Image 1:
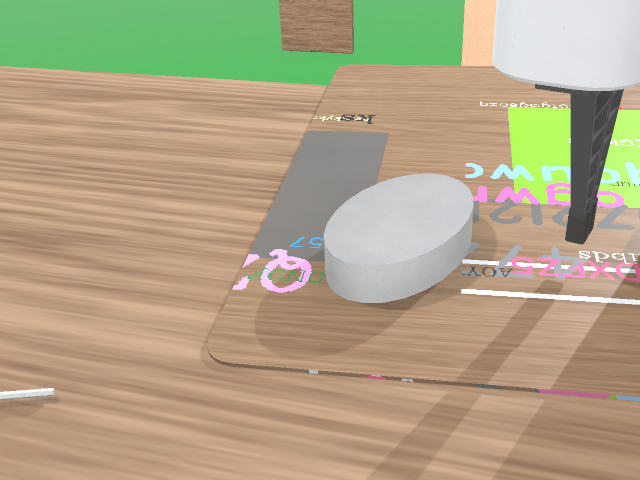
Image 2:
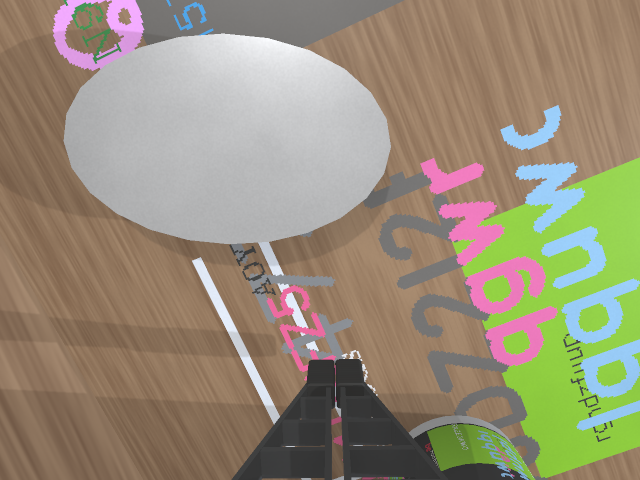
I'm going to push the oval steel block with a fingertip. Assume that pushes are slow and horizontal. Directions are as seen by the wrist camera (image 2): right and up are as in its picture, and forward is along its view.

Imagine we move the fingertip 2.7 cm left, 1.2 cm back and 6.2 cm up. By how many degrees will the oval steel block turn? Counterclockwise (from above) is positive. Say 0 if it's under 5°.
0

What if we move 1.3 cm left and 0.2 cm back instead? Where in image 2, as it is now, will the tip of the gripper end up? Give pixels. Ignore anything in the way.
(297, 372)
